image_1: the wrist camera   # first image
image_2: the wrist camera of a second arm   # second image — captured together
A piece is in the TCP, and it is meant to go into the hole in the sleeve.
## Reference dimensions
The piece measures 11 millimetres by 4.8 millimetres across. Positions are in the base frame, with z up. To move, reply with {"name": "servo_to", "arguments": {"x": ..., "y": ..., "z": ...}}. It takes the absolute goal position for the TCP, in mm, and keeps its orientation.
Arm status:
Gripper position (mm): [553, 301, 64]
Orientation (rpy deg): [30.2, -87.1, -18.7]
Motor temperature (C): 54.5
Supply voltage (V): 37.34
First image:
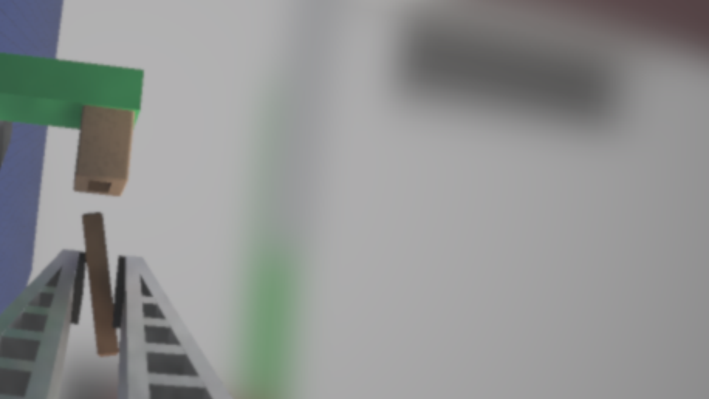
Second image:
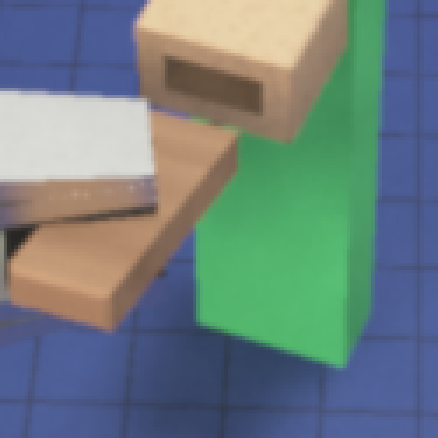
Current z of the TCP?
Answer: 64
